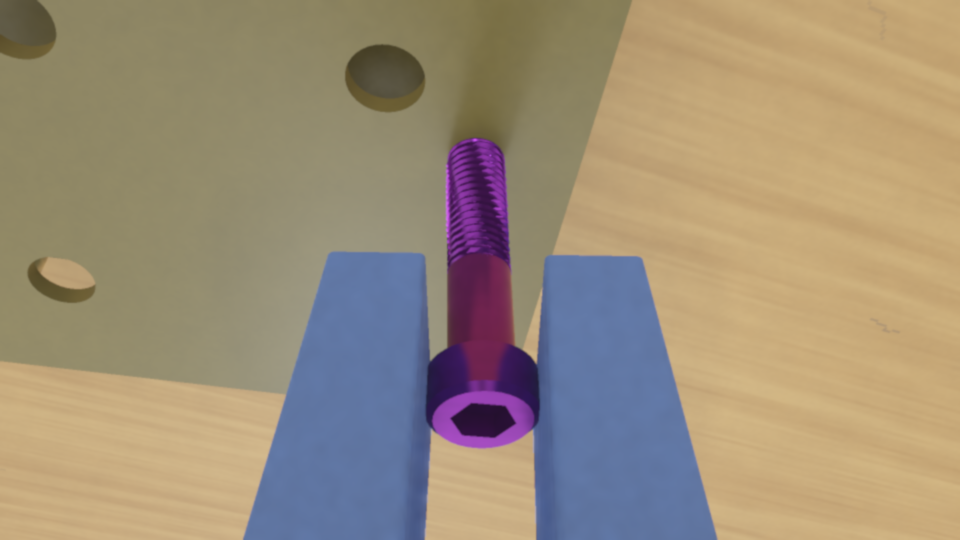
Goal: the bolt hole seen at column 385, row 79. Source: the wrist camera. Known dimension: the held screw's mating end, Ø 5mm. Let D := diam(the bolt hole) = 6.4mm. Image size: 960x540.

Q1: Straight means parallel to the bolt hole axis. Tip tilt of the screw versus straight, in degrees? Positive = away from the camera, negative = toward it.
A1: -2.2°
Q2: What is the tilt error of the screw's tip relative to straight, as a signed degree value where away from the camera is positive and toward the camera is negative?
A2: -2.2°
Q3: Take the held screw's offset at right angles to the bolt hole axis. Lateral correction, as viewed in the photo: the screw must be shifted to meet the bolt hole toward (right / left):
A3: Left
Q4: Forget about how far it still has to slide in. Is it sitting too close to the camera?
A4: No
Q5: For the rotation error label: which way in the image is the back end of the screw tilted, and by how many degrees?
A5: Right, 2.3°
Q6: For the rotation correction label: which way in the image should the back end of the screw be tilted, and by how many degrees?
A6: Left, 2.3°
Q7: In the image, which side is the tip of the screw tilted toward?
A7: Left
